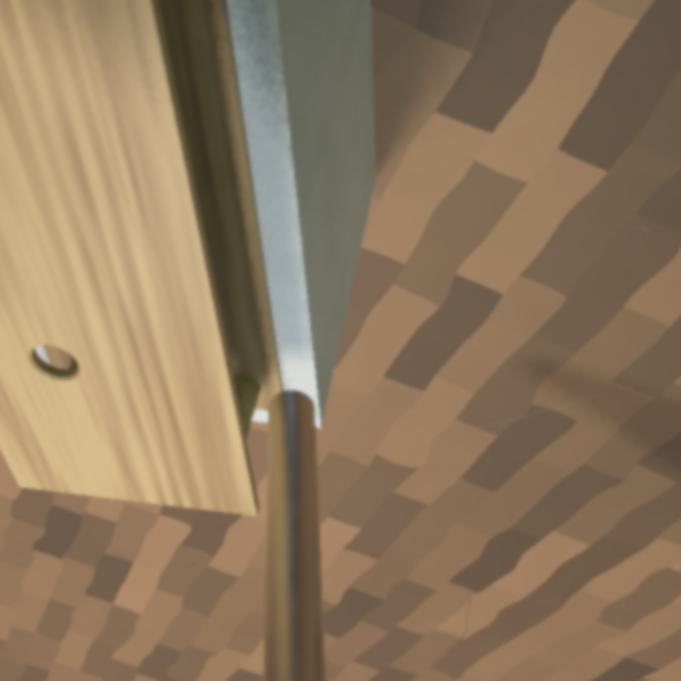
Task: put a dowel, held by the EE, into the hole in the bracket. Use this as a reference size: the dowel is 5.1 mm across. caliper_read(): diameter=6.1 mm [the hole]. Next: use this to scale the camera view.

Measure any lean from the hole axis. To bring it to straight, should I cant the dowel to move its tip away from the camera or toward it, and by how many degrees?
Tip toward the camera, 16°
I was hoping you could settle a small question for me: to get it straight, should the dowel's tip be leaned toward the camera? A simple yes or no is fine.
Yes
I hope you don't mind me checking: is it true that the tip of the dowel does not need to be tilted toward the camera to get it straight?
No
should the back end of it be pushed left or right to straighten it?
left
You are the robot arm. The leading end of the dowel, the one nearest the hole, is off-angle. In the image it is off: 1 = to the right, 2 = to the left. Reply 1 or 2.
2
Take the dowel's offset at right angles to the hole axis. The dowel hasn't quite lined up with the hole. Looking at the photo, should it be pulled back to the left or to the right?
It should be pulled back to the left.
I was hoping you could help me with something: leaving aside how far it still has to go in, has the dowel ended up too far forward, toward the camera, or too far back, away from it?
forward
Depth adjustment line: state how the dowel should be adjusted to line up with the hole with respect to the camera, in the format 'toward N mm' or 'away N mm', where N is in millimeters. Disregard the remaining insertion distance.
away 18.4 mm
